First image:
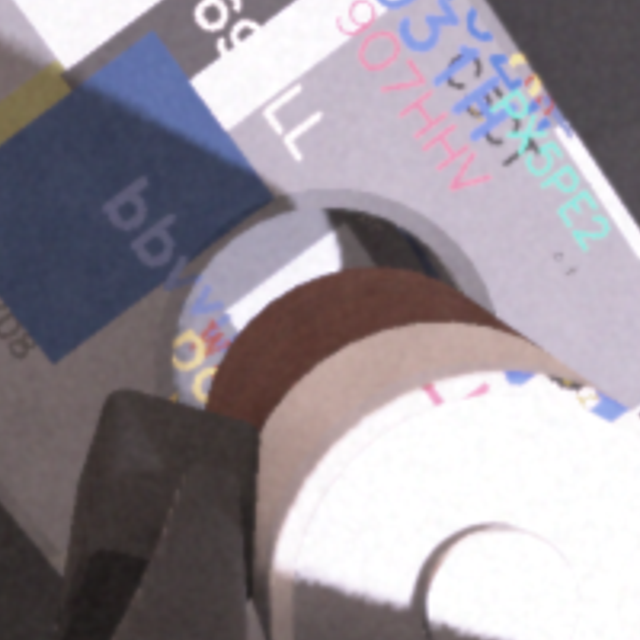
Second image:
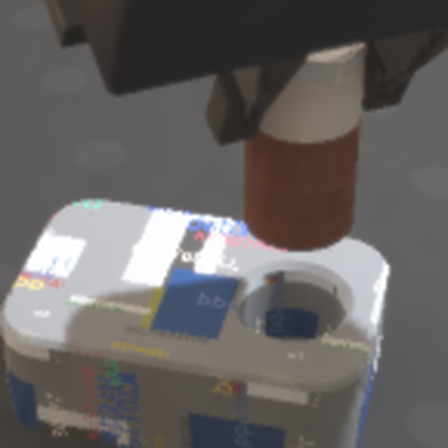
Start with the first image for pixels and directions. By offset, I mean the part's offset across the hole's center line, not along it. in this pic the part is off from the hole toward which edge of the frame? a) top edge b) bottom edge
b
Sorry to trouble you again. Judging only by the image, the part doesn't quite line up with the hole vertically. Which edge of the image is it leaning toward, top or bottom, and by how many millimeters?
Bottom, 1.2 mm
